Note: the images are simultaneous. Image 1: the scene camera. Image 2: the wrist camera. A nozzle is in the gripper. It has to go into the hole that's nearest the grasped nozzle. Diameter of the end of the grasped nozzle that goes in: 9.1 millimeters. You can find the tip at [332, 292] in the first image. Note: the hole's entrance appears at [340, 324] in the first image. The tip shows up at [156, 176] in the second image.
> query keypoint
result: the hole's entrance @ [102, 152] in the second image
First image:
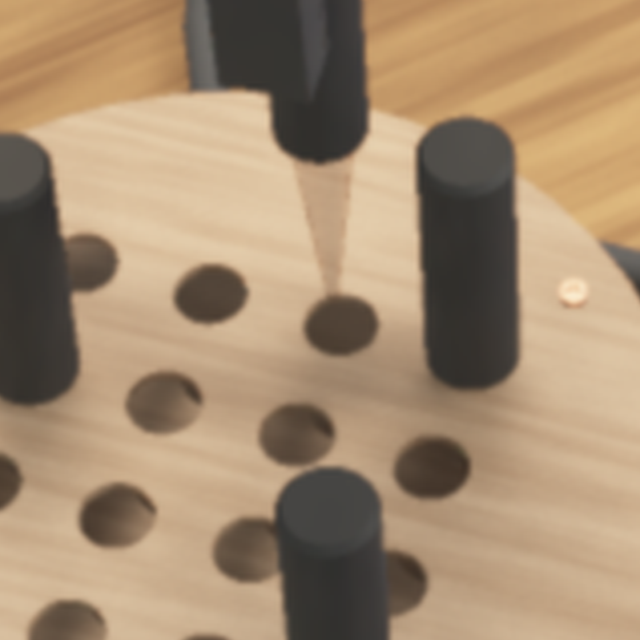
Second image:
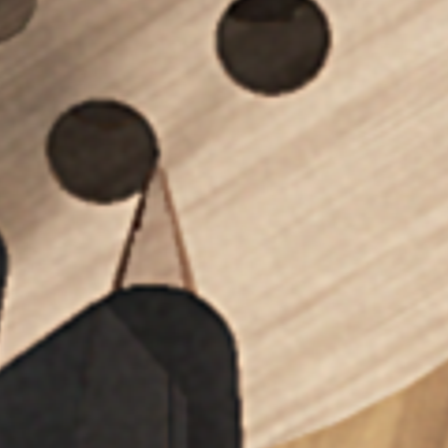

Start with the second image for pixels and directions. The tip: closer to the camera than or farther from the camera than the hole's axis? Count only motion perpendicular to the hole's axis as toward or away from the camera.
Farther
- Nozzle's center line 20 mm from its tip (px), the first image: [325, 200]
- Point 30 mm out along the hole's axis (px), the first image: [330, 184]
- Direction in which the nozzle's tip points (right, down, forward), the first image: [0.02, 0.67, 0.74]
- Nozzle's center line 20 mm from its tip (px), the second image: [154, 271]
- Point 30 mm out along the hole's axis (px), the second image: [90, 299]
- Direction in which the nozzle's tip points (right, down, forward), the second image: [0.00, -0.45, 0.89]
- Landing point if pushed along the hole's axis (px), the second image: [156, 176]
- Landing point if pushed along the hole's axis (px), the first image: [332, 293]

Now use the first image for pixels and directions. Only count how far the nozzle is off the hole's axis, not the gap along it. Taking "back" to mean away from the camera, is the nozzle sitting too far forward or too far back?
too far back
